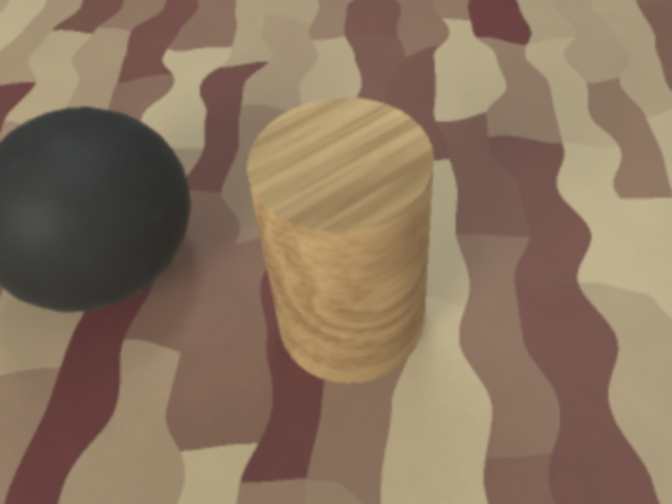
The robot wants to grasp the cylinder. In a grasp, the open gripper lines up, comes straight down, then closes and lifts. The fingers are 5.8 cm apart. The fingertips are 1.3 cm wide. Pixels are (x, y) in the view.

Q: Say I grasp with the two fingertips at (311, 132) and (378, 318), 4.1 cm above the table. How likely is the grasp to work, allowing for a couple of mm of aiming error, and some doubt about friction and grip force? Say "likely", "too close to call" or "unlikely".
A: likely
